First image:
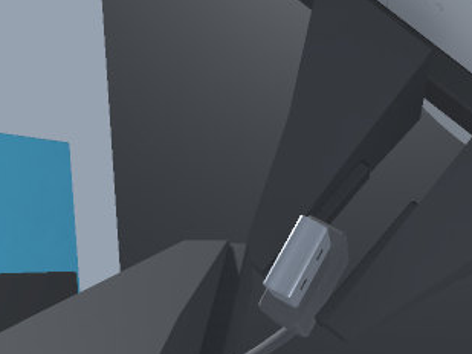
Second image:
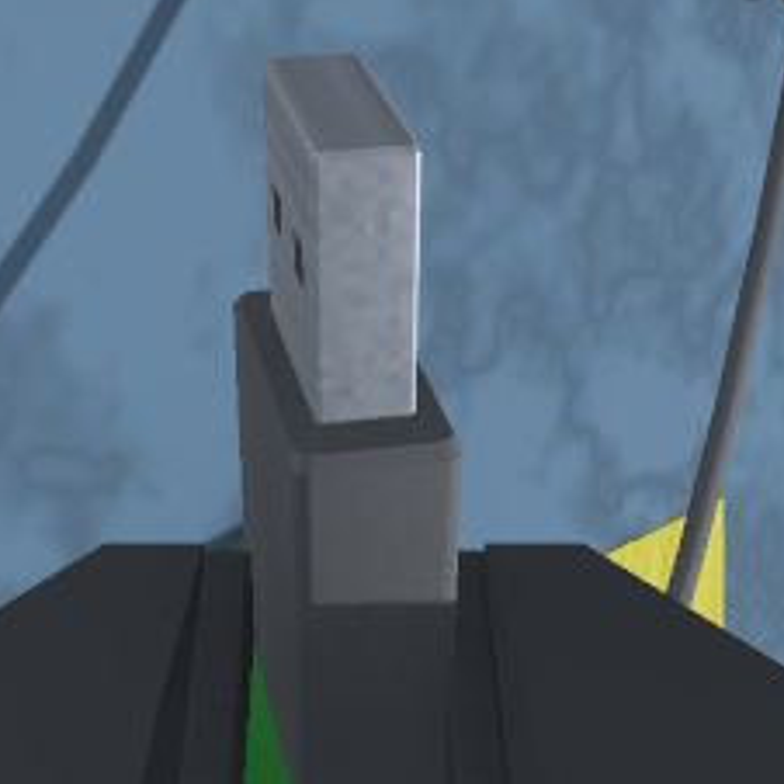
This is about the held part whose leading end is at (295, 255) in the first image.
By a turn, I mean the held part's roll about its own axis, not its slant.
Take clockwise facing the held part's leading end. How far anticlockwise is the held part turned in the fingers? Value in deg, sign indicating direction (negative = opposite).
12
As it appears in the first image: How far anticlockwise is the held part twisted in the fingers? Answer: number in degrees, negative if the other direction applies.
12
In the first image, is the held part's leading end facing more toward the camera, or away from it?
toward
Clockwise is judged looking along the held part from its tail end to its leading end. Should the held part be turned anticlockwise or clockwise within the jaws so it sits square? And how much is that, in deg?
12 degrees anticlockwise
